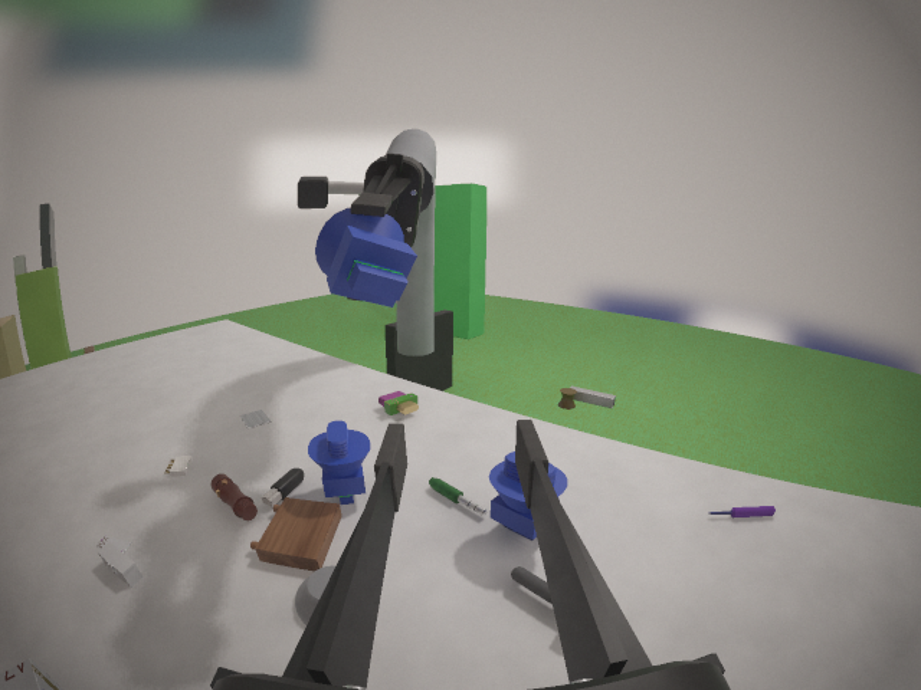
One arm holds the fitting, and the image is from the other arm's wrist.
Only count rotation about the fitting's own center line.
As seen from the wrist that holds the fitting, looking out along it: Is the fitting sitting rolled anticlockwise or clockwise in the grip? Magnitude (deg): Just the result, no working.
19 deg anticlockwise

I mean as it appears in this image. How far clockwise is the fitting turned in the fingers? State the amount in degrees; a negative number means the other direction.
19

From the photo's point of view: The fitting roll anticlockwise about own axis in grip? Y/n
no

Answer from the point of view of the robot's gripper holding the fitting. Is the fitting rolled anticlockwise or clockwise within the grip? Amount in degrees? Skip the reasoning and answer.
19 deg anticlockwise

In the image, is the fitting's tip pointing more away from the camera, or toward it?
toward
